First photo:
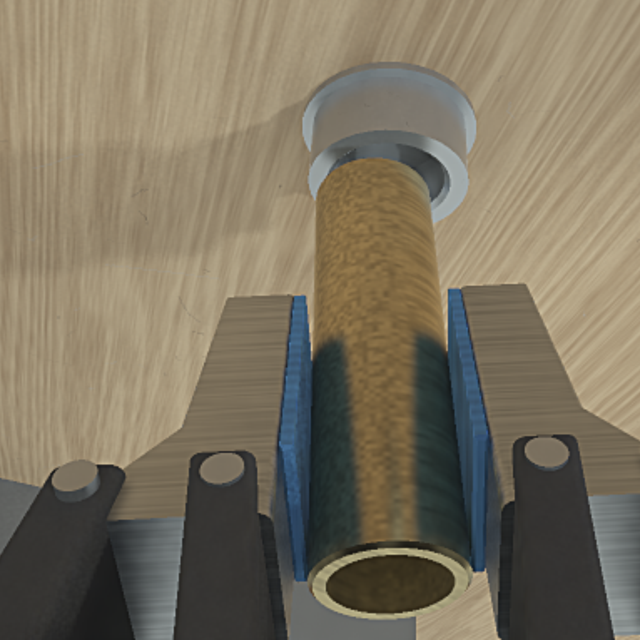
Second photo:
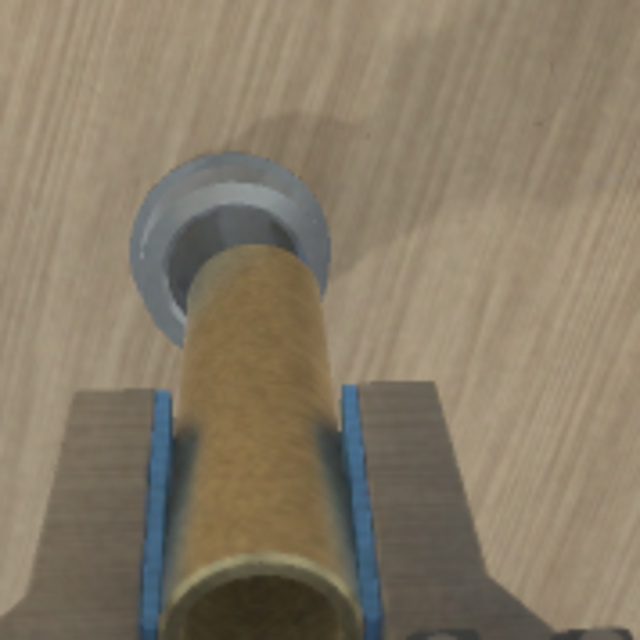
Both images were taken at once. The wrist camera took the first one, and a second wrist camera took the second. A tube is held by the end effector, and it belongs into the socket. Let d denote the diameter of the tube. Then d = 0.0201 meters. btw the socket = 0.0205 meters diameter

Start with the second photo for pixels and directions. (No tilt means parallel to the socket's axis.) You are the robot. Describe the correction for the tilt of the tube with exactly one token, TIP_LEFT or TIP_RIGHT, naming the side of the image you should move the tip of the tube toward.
TIP_LEFT
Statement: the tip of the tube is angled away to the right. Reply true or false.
true
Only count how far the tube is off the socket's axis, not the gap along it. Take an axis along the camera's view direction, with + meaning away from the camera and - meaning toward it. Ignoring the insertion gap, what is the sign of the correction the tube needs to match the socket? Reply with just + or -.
-
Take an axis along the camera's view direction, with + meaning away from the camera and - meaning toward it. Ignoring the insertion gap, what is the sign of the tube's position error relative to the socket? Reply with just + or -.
+
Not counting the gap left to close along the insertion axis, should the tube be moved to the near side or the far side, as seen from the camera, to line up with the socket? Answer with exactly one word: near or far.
near
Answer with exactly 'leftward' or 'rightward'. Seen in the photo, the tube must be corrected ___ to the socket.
leftward
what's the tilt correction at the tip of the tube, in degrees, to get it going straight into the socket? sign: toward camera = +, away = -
-9°
